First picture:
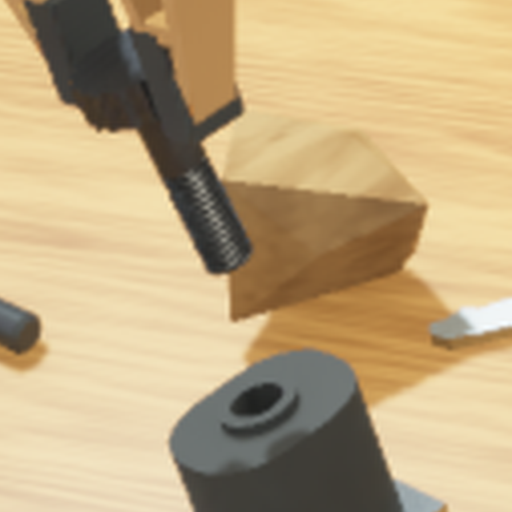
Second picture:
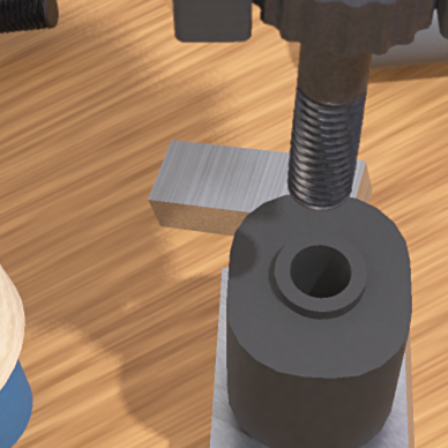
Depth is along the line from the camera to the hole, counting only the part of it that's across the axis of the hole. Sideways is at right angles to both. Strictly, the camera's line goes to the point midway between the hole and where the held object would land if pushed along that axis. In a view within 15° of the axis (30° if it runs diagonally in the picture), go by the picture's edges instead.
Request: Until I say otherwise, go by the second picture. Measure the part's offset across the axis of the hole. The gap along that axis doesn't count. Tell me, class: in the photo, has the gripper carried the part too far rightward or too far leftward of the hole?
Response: It has carried it too far leftward.
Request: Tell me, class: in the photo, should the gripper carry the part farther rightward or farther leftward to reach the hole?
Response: It should carry it farther rightward.
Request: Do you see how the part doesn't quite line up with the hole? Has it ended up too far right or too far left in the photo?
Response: It's ended up too far left.
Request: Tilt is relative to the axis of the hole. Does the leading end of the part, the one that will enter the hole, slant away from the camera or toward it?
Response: toward
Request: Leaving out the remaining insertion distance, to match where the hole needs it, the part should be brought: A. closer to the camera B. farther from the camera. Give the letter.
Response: B
